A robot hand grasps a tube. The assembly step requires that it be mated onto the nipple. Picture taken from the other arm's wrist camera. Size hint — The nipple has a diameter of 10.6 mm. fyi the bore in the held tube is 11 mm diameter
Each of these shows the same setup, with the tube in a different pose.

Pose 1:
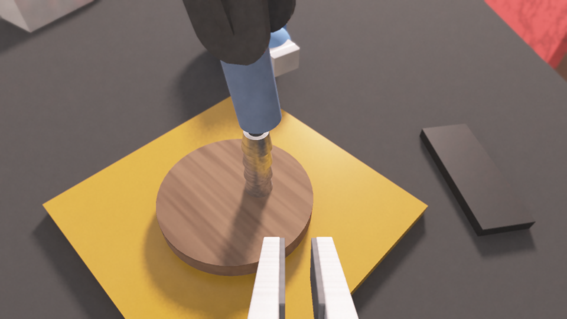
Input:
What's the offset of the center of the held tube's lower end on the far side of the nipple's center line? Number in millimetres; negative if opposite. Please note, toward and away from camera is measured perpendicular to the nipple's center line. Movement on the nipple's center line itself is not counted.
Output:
-1.2
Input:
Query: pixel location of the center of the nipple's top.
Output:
[256, 130]
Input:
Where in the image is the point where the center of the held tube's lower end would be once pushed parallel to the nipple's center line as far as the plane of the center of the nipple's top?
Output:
[260, 133]
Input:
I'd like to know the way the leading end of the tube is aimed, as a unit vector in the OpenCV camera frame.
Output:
[0.14, 0.69, 0.71]

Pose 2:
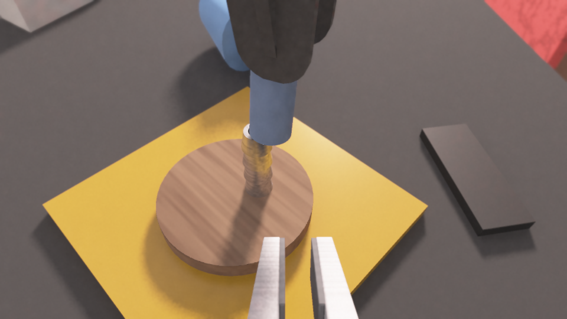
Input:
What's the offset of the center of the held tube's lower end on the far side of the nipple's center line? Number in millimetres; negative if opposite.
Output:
-1.9
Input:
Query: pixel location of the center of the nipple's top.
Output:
[256, 130]
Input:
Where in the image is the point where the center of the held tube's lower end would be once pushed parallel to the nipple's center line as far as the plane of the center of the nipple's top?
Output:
[270, 134]
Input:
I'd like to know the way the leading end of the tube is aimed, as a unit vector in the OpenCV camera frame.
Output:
[-0.07, 0.74, 0.67]

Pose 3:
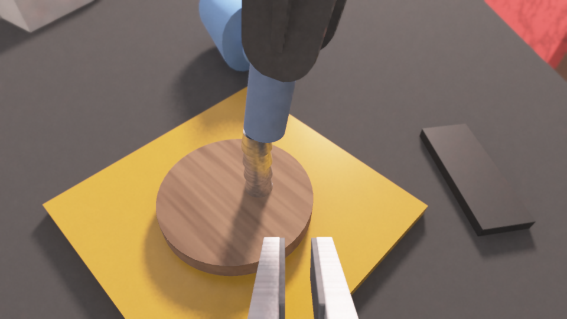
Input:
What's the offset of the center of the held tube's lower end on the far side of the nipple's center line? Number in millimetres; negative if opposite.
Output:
-0.5
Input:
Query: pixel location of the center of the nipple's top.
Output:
[256, 130]
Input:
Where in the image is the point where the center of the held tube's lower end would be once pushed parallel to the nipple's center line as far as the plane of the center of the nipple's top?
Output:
[264, 131]
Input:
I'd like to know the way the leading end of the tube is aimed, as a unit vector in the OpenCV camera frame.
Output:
[-0.15, 0.68, 0.72]

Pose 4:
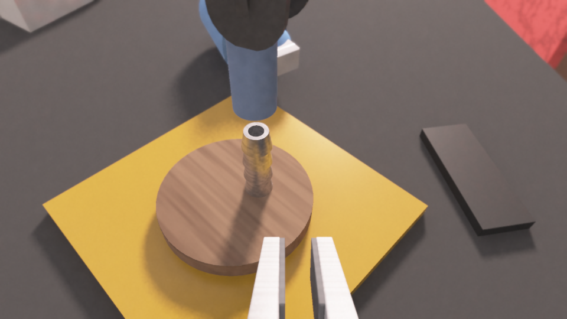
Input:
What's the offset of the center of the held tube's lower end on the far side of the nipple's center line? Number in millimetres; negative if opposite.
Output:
0.0
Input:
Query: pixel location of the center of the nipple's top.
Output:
[256, 130]
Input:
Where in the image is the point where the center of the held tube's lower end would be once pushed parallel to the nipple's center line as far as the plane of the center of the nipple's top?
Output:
[256, 130]
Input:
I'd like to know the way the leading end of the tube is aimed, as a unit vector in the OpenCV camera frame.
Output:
[-0.02, 0.67, 0.74]

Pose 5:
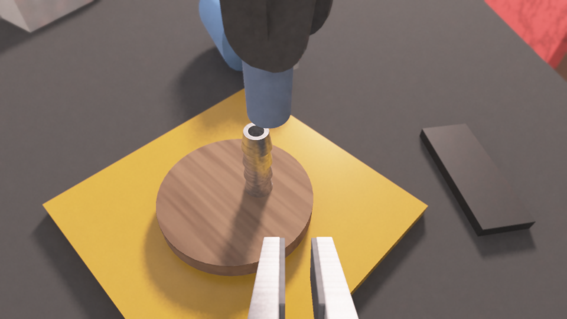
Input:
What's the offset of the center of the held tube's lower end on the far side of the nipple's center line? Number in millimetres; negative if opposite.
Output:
-0.6
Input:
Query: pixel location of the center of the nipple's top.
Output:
[256, 130]
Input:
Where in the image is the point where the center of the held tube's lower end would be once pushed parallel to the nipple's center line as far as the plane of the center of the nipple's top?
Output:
[269, 131]
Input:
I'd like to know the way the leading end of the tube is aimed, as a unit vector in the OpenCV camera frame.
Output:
[-0.02, 0.54, 0.84]

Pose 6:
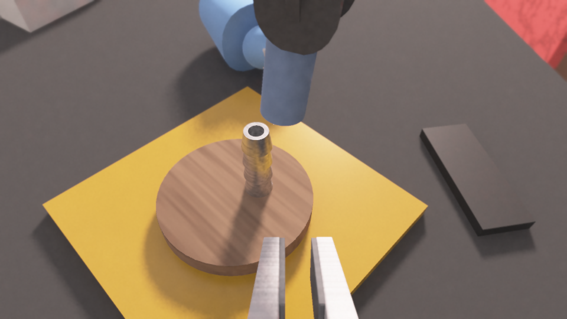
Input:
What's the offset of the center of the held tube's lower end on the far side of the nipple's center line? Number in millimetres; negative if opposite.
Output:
-3.1
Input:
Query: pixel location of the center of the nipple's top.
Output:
[256, 130]
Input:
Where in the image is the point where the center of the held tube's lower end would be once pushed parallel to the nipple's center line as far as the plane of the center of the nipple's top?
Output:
[282, 137]
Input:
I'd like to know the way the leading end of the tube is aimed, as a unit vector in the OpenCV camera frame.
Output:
[-0.11, 0.69, 0.71]

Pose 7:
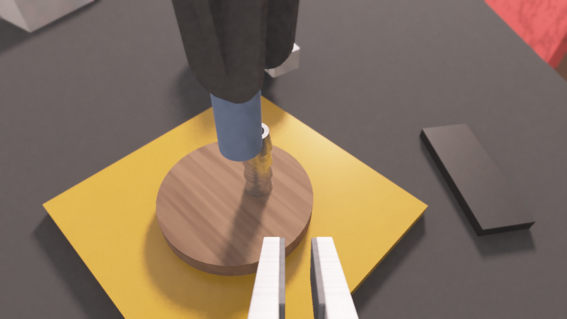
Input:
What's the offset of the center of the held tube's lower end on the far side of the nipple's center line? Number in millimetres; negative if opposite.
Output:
-6.4
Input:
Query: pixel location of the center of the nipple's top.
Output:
[256, 130]
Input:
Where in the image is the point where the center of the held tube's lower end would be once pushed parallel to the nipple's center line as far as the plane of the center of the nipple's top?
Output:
[240, 146]
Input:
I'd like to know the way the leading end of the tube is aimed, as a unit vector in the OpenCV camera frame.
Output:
[-0.02, 0.67, 0.74]
